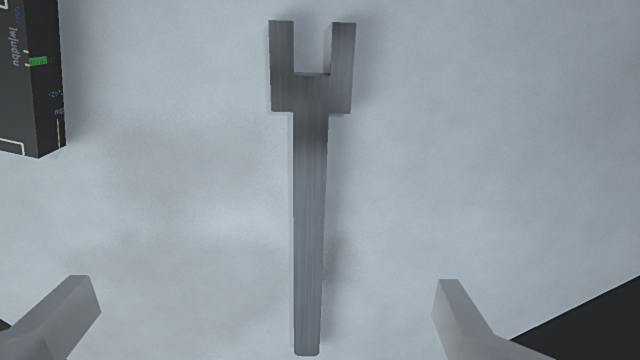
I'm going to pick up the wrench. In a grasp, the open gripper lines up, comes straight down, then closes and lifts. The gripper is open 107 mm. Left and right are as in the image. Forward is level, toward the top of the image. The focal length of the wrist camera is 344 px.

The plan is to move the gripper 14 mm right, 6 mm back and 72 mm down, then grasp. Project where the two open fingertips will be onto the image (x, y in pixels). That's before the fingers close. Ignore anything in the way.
(208, 202) and (417, 205)

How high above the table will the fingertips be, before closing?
5 mm

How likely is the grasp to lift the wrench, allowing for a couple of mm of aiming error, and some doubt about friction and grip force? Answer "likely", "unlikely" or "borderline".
likely
